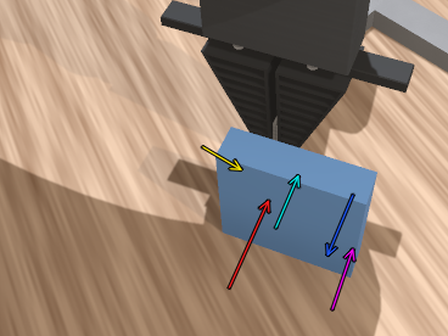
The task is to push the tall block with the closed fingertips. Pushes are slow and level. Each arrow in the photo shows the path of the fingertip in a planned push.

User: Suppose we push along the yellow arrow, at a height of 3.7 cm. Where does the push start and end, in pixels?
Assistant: From (202, 146) to (240, 169)

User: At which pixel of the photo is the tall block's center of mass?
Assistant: (292, 205)

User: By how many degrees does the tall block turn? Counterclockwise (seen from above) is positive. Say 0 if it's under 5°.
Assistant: 0
